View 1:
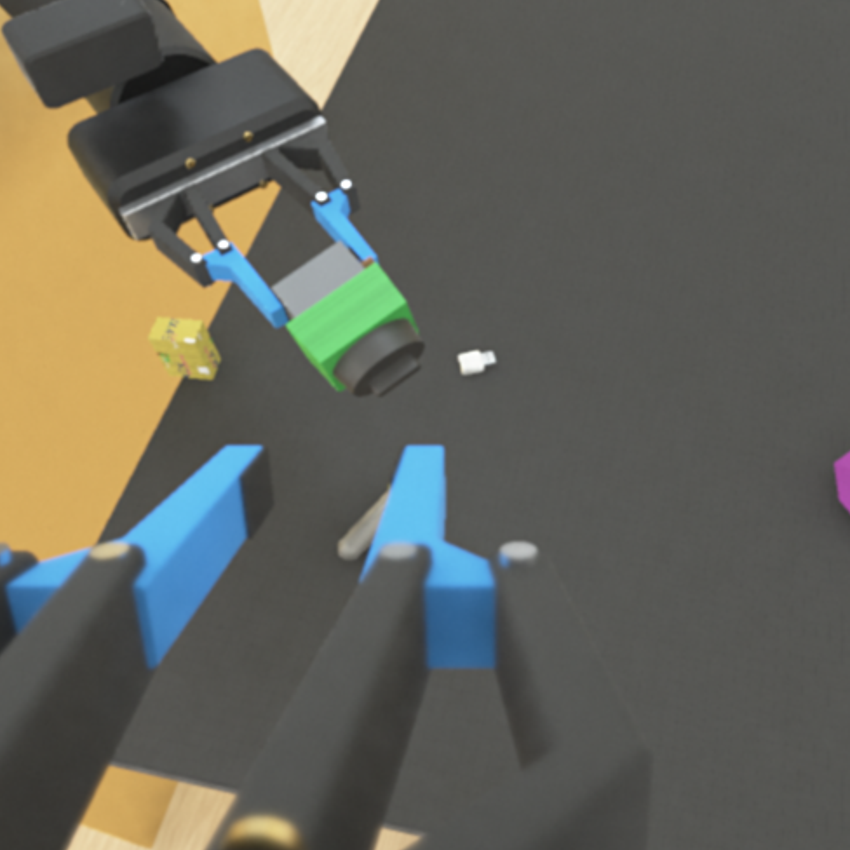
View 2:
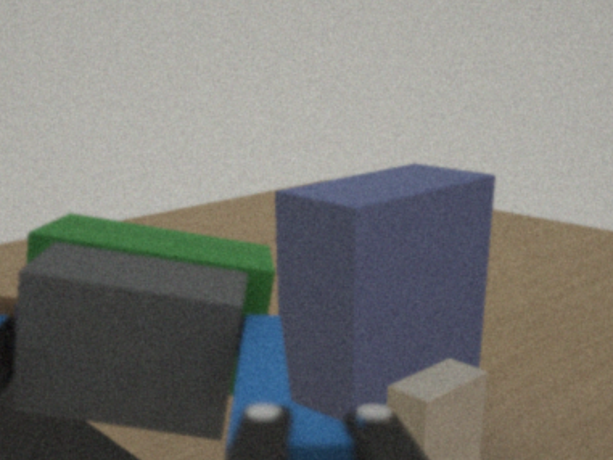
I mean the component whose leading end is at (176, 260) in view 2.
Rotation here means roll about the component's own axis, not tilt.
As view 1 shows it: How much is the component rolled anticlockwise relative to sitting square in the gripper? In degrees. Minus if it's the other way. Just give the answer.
10
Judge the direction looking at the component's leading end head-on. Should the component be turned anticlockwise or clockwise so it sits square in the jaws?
clockwise
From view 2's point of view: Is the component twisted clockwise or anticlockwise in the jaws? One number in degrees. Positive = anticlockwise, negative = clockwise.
-10
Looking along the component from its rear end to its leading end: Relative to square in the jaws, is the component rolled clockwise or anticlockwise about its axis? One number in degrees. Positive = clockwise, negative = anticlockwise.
10
